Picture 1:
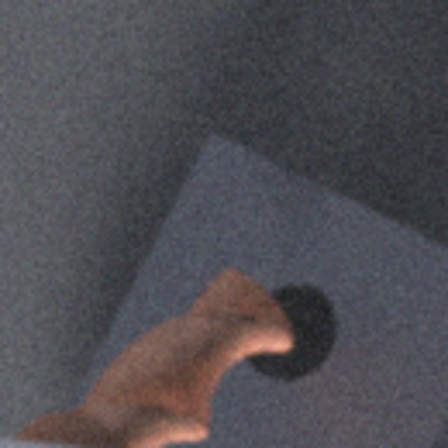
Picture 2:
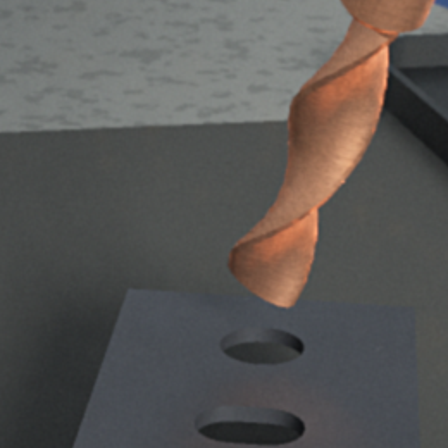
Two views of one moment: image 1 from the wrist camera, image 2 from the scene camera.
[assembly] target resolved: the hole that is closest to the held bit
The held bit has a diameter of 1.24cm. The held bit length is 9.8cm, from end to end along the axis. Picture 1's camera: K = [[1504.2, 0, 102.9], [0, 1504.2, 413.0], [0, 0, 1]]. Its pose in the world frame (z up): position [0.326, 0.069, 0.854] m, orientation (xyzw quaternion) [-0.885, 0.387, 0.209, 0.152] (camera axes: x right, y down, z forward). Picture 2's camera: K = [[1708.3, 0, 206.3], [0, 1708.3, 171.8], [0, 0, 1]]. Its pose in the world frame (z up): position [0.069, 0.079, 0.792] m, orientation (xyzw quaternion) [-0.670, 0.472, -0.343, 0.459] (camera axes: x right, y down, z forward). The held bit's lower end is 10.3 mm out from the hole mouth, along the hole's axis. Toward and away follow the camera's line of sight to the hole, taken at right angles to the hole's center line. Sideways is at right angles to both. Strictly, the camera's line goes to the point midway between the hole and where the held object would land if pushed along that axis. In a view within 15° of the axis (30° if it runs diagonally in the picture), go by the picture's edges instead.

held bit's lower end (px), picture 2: [261, 282]
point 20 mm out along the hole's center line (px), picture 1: [222, 304]
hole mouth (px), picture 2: [262, 345]
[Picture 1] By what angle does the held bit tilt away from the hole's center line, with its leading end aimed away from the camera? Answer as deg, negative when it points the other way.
15
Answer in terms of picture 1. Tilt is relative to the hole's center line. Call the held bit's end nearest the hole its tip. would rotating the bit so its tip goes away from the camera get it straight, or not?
no
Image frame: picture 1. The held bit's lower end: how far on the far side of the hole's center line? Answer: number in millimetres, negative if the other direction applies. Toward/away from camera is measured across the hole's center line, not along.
0.5
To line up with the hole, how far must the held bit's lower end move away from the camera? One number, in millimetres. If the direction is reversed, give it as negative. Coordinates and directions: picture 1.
-0.5
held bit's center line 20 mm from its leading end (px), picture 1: [201, 359]
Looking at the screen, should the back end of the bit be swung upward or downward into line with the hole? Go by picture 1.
upward
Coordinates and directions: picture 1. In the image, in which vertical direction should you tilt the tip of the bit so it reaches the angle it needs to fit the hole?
Down
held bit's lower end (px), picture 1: [255, 310]
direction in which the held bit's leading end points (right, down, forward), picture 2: [-0.27, 0.71, 0.65]
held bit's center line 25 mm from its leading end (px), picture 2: [311, 165]
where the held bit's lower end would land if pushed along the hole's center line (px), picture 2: [258, 343]
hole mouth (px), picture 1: [287, 330]
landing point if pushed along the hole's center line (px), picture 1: [287, 323]
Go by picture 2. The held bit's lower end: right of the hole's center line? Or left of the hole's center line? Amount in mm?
0.5 mm left
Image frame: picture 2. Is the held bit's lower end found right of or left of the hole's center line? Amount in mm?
0.5 mm left
